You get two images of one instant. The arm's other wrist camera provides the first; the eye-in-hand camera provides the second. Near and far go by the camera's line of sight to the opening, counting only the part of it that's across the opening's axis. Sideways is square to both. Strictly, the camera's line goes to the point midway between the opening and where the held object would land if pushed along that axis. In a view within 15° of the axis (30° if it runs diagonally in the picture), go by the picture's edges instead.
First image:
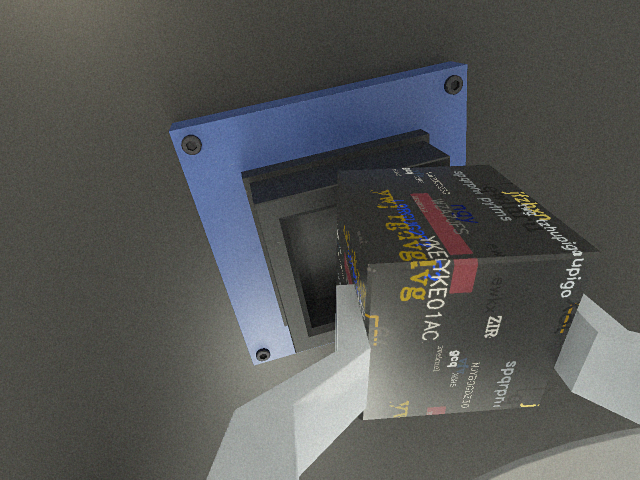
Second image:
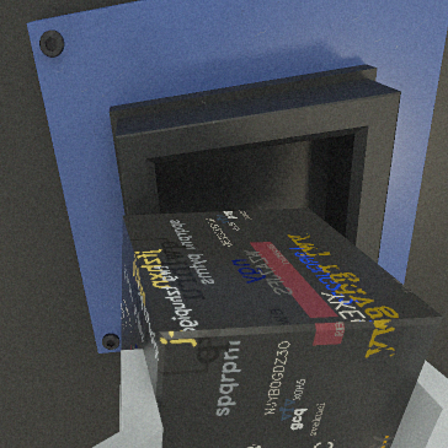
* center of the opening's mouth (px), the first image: (366, 264)
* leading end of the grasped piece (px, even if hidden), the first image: (406, 233)
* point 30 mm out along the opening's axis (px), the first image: (400, 321)
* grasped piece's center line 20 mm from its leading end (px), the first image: (425, 269)
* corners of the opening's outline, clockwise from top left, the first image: (286, 222), (426, 186), (430, 298), (313, 331)
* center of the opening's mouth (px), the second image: (254, 240)
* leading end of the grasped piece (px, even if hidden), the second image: (206, 291)
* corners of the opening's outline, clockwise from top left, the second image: (154, 165), (358, 136), (341, 305), (172, 322)
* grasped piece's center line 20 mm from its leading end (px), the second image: (229, 335)
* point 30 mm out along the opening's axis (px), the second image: (284, 304)
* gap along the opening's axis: 4.7 mm
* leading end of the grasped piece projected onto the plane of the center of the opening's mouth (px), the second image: (204, 282)
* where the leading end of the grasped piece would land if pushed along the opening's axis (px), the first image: (400, 227)

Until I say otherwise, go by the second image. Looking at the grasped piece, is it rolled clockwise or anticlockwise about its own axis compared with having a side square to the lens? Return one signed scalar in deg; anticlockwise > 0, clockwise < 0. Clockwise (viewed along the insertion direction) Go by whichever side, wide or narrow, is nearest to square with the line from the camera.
-29

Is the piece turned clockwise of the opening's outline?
Yes.

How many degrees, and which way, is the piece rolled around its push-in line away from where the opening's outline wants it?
9° clockwise.

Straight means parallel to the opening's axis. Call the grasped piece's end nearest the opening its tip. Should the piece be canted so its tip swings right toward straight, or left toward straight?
Right

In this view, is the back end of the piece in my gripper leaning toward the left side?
No

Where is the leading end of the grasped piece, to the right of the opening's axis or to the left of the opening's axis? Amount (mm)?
15.3 mm left

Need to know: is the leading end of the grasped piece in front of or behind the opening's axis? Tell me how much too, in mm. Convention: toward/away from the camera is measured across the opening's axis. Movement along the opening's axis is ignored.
7.3 mm behind

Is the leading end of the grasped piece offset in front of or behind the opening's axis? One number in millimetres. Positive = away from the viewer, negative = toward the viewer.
7.3

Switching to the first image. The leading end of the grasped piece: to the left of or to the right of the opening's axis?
right

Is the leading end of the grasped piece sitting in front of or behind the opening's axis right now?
in front

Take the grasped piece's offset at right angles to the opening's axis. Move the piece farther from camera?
Yes
